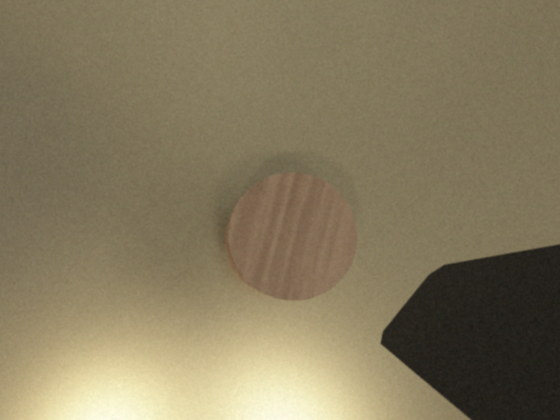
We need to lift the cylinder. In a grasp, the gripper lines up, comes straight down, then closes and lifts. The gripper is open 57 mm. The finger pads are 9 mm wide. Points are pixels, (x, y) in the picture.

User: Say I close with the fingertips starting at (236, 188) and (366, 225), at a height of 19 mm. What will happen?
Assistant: It's held firmly, and lifts cleanly.
